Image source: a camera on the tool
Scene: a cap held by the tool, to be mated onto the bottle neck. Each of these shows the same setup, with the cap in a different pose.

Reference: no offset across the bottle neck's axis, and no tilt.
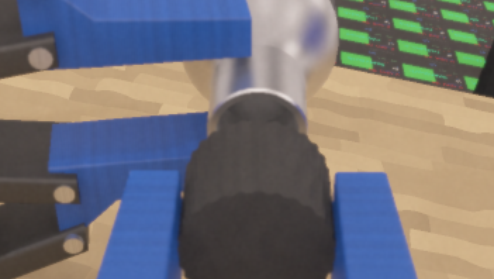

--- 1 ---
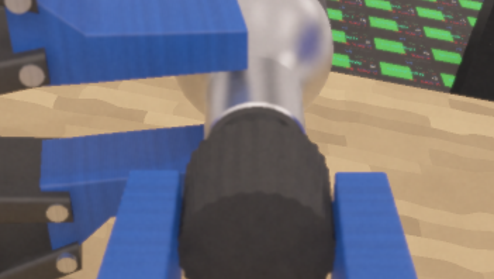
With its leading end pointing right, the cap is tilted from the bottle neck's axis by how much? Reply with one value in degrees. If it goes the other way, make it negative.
2

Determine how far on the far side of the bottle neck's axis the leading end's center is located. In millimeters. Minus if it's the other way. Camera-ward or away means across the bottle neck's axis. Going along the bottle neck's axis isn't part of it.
0.0
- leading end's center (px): [256, 180]
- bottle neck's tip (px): [255, 148]
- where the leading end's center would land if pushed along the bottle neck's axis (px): [255, 148]

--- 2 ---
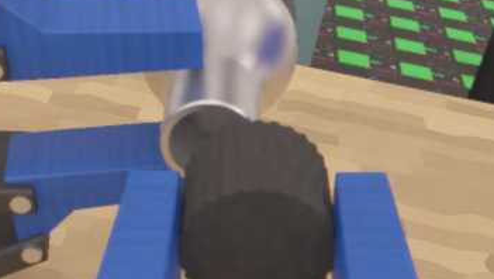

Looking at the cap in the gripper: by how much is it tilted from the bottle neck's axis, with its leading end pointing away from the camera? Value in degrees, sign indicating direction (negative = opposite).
1

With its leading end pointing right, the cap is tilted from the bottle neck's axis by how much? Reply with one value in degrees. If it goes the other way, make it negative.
-1

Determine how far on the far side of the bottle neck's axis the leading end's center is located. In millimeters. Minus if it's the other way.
-2.0
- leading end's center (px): [255, 181]
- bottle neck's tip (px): [209, 145]
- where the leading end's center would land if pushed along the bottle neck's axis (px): [256, 139]

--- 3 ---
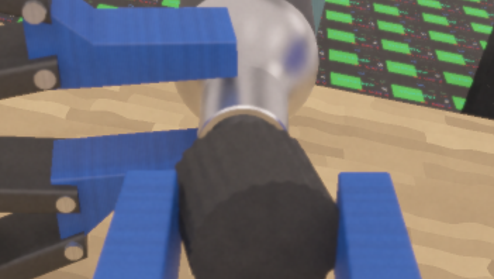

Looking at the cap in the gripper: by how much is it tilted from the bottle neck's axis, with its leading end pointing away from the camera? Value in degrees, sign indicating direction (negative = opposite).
4

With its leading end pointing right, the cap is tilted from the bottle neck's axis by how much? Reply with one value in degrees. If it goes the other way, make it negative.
-14

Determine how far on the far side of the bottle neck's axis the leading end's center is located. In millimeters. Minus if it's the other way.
-9.3
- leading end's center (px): [240, 184]
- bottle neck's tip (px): [243, 147]
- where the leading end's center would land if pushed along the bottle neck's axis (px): [241, 110]

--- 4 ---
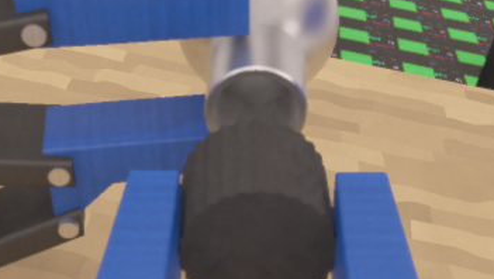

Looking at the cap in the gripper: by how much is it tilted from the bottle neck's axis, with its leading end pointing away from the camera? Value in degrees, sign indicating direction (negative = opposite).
0

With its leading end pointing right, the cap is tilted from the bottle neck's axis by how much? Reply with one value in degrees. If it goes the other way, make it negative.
-3

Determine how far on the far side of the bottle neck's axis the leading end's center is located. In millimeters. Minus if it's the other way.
5.2
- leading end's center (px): [253, 180]
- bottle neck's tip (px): [255, 113]
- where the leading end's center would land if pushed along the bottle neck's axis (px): [254, 135]
